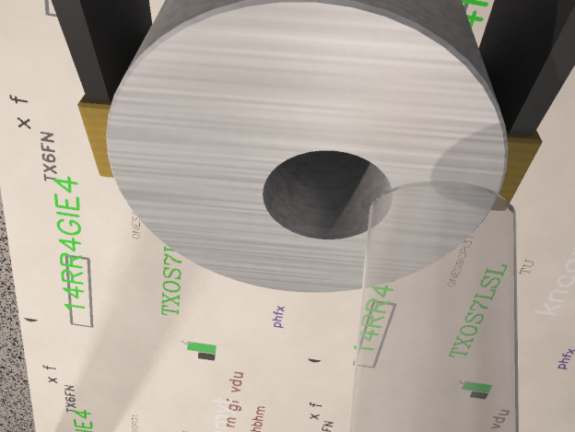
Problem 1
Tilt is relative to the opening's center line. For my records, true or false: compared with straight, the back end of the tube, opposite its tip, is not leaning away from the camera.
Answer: False
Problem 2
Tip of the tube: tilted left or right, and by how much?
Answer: Right by 8°
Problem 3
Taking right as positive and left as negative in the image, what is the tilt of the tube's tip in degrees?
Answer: 8°
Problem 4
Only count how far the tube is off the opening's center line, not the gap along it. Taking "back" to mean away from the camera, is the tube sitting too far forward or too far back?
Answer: too far forward
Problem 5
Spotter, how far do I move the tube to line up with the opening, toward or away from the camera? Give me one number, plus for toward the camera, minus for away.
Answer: -6 mm
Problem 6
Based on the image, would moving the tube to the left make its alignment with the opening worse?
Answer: No
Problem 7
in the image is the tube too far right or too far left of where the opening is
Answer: too far right
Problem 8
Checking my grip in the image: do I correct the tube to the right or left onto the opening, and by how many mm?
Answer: Left, 15 mm
